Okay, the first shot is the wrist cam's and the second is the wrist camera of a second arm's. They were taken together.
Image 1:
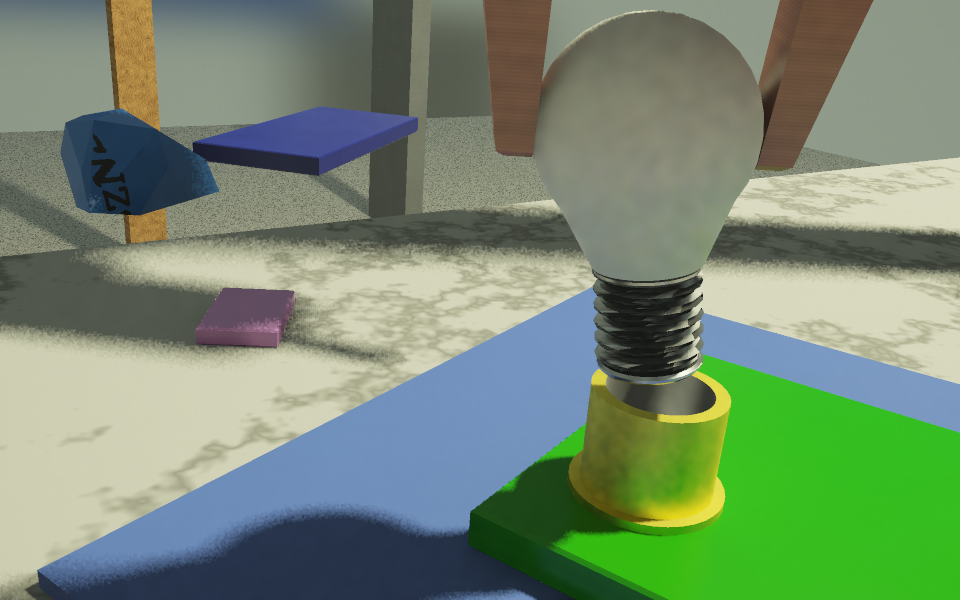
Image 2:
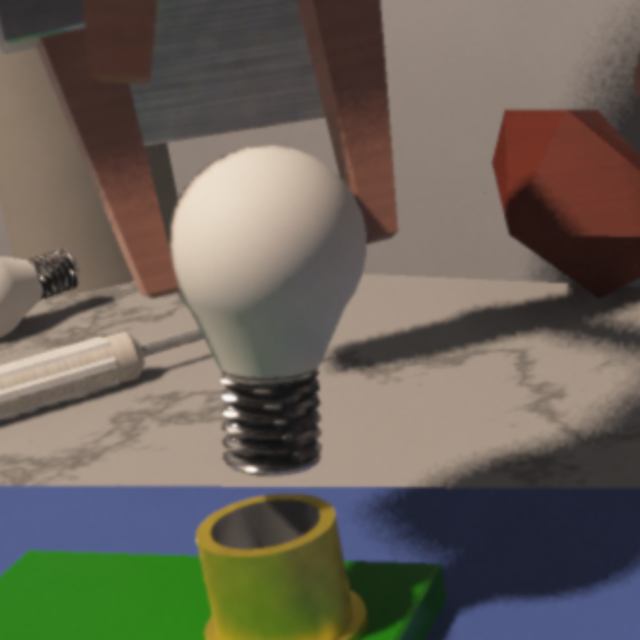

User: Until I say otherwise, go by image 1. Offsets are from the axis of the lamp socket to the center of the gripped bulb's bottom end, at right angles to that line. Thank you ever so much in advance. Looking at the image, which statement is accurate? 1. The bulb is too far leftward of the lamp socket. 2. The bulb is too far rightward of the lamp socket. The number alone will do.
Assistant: 1

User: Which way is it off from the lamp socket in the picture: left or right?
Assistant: Left

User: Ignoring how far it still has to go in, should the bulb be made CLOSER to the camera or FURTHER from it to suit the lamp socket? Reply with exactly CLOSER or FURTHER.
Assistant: FURTHER

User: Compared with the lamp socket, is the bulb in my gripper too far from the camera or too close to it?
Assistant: It's too close to the camera.

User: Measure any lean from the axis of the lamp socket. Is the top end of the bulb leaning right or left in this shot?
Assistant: Left.

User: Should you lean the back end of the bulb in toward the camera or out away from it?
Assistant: away

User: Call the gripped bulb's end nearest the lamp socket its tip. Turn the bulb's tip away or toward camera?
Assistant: toward
